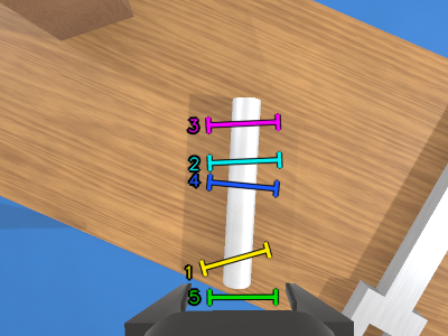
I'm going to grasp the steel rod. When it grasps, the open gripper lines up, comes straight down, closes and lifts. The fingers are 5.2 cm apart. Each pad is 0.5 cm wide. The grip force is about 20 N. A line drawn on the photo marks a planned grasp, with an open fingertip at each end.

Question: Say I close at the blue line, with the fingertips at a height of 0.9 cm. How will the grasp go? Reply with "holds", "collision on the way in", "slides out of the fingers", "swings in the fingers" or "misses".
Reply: holds
